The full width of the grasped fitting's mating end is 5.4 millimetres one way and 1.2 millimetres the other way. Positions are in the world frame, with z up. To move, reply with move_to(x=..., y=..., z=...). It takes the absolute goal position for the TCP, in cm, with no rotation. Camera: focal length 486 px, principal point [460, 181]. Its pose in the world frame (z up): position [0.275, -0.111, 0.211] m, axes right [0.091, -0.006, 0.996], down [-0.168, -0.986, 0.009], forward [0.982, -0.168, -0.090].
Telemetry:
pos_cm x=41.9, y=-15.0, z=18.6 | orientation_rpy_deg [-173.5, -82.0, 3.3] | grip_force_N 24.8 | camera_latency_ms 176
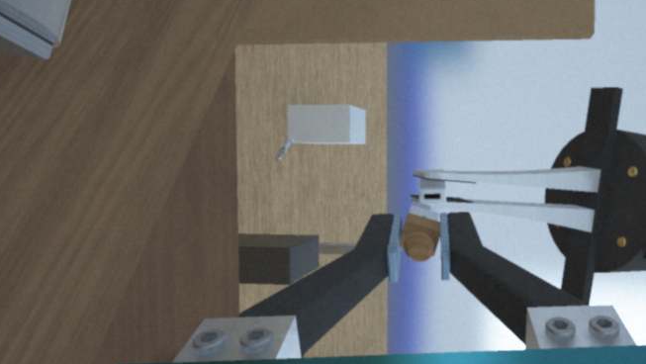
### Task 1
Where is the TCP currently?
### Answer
x=41.9, y=-15.0, z=18.6
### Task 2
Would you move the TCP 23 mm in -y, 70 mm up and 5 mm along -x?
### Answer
move_to(x=41.4, y=-17.3, z=25.6)
